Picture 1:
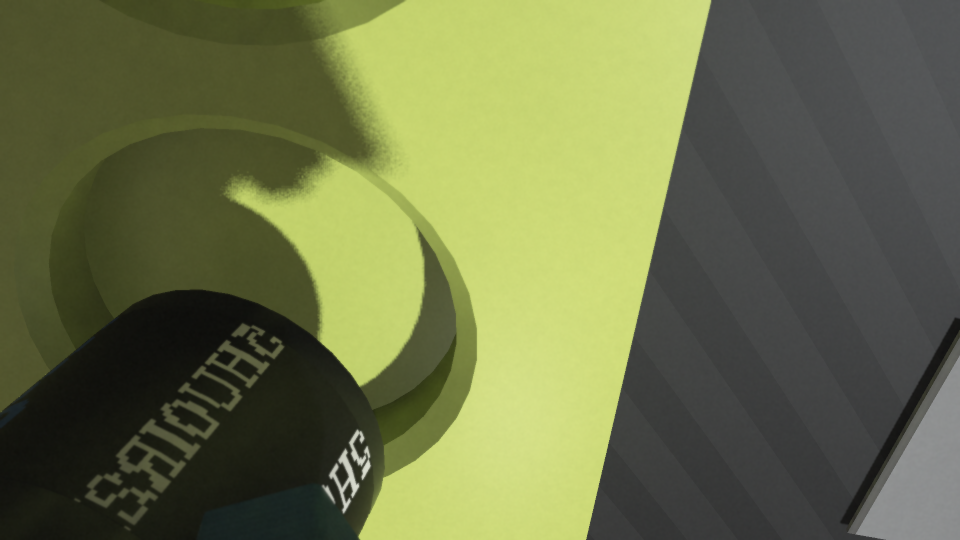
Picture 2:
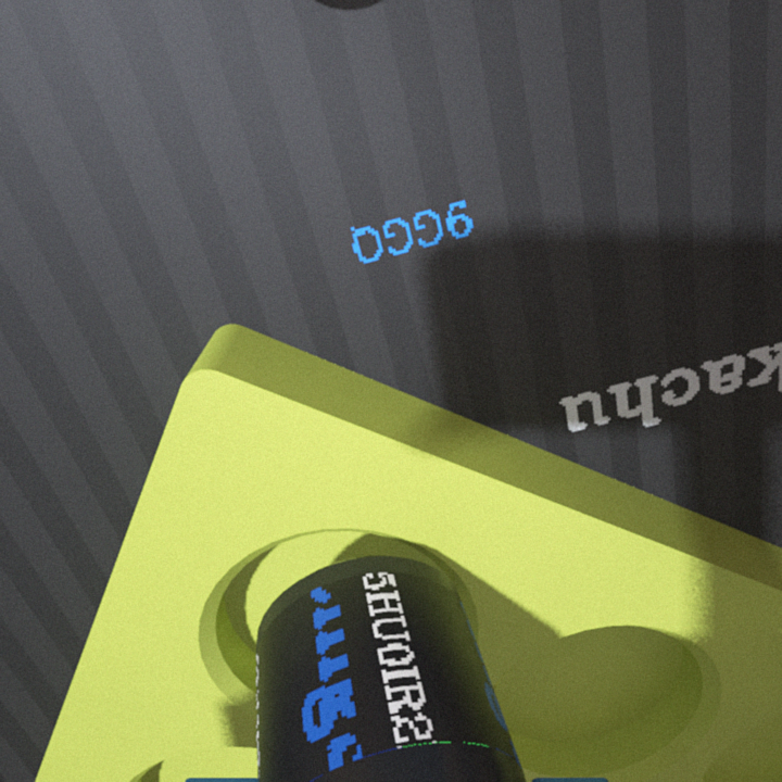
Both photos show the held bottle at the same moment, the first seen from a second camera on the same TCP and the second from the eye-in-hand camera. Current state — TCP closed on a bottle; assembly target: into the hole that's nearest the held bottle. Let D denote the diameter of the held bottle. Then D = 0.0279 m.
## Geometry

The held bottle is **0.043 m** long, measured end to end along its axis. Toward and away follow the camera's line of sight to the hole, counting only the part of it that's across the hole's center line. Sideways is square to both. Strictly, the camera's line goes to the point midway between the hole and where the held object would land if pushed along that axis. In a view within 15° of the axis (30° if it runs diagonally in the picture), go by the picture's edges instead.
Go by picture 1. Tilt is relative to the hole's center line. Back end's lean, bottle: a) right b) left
b

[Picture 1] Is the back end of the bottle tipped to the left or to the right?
left

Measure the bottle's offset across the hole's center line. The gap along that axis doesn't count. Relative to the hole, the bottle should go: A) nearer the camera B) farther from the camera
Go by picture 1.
A

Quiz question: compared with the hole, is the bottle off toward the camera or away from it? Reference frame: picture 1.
Away from it

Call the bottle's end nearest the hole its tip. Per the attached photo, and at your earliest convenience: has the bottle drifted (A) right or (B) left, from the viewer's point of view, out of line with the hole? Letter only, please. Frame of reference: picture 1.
A

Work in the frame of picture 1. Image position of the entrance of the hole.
[246, 331]

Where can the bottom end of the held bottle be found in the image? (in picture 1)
[246, 414]

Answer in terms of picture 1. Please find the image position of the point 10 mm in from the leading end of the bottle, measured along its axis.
[186, 489]

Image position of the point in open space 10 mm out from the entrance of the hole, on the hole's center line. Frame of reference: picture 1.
[206, 408]

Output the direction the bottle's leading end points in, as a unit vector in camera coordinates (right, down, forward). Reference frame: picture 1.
[0.26, -0.46, 0.85]

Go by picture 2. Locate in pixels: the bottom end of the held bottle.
[360, 617]

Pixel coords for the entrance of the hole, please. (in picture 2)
[340, 641]

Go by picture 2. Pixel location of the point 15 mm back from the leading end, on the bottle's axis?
[379, 724]

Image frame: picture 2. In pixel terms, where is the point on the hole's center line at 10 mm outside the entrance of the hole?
[339, 702]

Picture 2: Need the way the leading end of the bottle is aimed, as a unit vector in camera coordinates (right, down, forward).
[-0.20, -0.52, 0.83]

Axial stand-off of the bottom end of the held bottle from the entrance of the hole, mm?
2 mm

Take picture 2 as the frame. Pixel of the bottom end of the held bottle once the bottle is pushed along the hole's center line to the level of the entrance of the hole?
[359, 604]

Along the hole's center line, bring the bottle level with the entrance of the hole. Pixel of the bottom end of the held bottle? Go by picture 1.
[254, 396]

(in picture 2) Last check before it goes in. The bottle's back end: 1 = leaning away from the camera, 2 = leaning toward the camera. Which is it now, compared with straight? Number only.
1

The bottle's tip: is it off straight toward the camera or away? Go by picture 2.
Toward, by 7°.
